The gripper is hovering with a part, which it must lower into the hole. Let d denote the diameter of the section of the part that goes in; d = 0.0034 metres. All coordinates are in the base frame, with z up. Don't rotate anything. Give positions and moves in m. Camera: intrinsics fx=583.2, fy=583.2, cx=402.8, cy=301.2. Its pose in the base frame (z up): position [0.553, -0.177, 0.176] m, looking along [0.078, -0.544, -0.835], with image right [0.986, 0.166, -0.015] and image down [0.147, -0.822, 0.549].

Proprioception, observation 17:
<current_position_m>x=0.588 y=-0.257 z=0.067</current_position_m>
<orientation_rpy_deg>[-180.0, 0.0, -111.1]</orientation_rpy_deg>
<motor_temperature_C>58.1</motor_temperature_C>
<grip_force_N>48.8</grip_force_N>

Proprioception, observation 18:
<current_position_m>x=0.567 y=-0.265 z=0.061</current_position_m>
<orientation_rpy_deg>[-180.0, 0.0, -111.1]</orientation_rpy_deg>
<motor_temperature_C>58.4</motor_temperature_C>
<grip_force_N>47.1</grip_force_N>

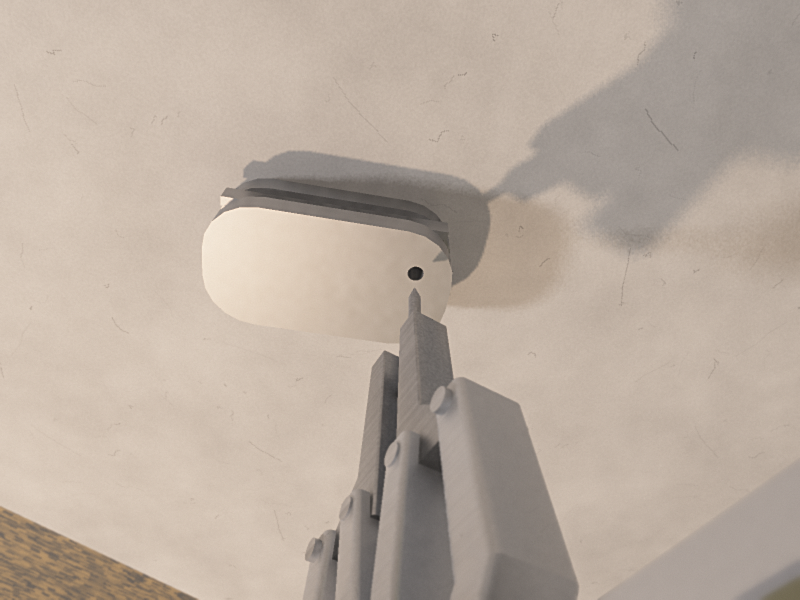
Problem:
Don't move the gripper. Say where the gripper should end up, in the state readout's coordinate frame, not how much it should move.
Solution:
x=0.567 y=-0.265 z=0.061
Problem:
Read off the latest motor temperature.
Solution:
58.4 C
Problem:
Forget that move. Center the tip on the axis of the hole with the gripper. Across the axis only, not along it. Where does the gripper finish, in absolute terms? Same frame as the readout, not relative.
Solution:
x=0.567 y=-0.266 z=0.061
